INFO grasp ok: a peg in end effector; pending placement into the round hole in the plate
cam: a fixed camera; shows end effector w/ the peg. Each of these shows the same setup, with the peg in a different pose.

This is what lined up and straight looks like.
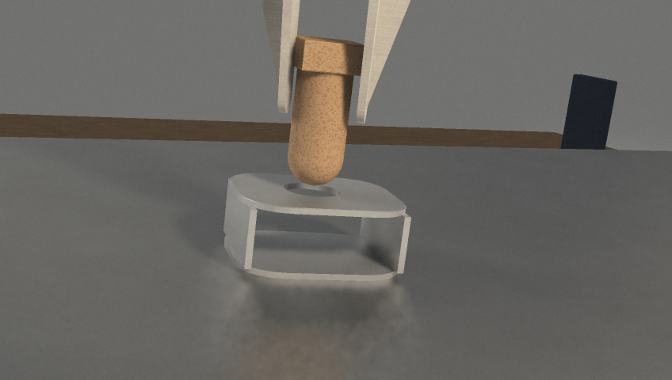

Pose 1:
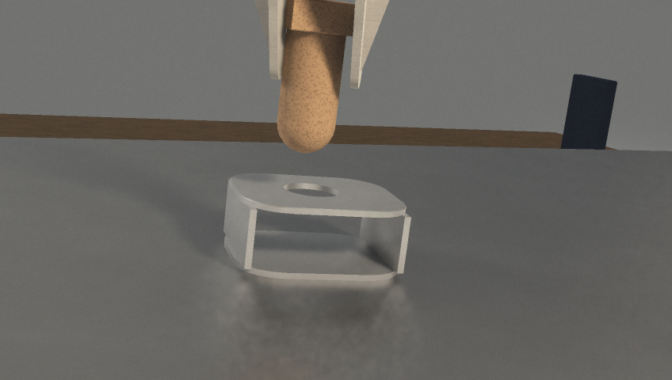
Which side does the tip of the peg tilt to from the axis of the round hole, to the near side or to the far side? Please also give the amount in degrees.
0°
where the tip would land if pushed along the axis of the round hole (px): [298, 195]
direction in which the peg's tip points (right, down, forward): [-0.12, 0.97, 0.22]
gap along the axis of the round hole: 20.1 mm

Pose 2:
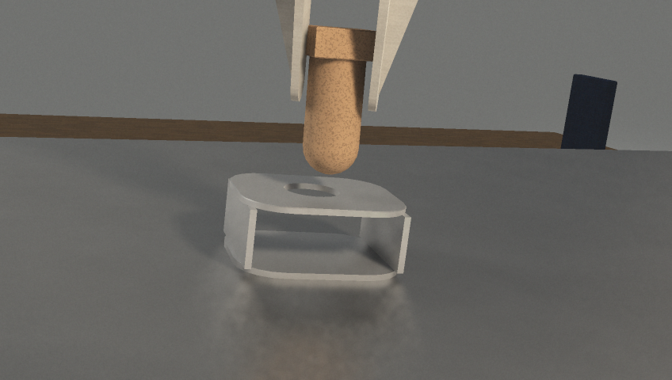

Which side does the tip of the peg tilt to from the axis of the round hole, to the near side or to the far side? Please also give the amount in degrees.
2° to the near side
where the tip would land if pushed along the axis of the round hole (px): [326, 191]
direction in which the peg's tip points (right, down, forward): [-0.08, 0.98, 0.19]
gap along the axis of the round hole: 8.8 mm

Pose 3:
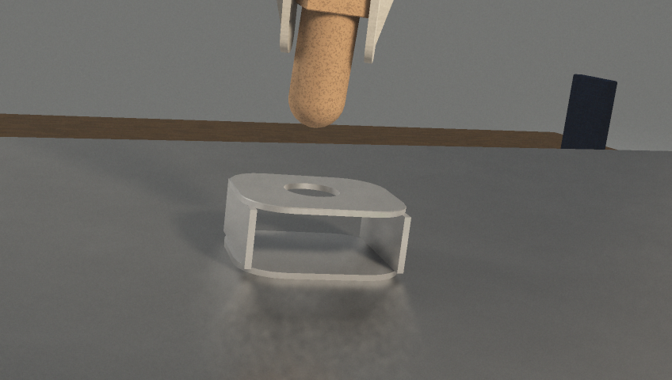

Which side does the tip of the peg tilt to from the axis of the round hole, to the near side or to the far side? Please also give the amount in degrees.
4° to the far side
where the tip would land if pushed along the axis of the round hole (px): [305, 189]
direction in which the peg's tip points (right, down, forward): [-0.16, 0.94, 0.29]
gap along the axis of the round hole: 29.8 mm

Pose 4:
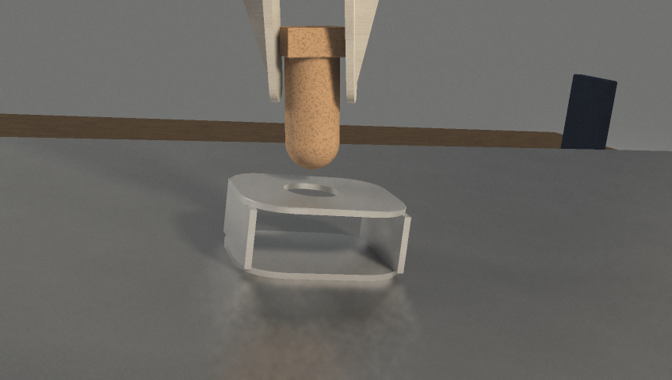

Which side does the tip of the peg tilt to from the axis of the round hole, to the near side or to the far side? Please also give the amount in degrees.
1° to the near side
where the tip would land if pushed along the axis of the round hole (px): [310, 183]
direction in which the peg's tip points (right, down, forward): [0.00, 0.98, 0.20]
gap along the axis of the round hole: 7.5 mm

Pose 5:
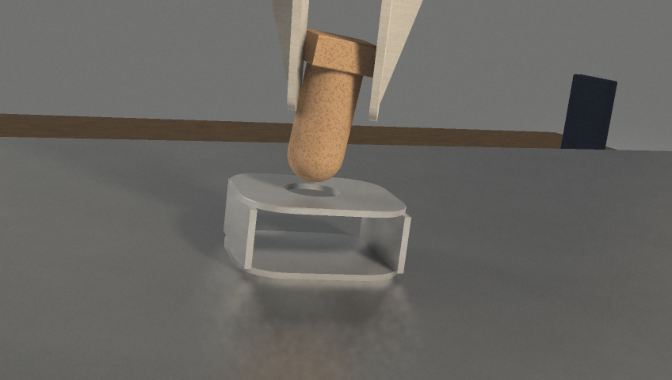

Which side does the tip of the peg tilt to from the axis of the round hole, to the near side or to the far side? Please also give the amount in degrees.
1° to the far side
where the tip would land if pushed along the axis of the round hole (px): [308, 191]
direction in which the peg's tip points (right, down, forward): [-0.22, 0.95, 0.22]
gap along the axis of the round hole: 5.3 mm

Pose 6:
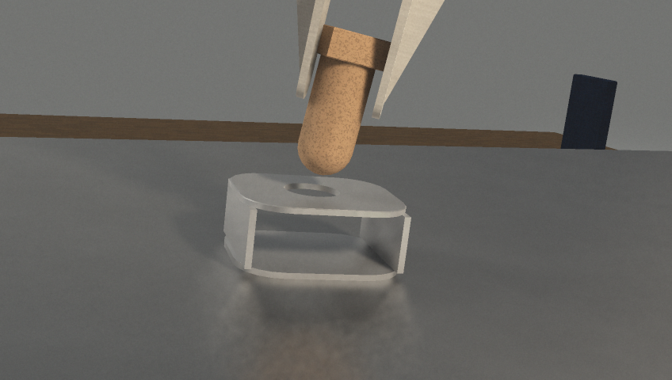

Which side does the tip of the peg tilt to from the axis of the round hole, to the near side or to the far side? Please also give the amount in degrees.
3° to the near side
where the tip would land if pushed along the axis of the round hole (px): [316, 190]
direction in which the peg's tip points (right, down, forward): [-0.26, 0.95, 0.16]
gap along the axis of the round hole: 7.9 mm

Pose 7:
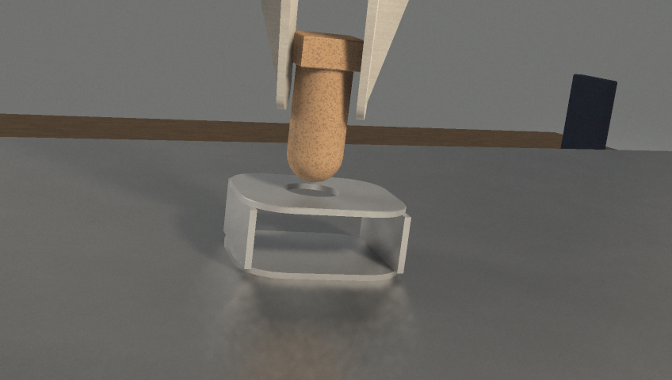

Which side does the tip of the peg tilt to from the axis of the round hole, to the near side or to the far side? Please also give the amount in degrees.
1° to the far side
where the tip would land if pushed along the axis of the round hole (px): [310, 191]
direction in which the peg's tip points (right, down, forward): [-0.12, 0.97, 0.23]
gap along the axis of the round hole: 4.9 mm
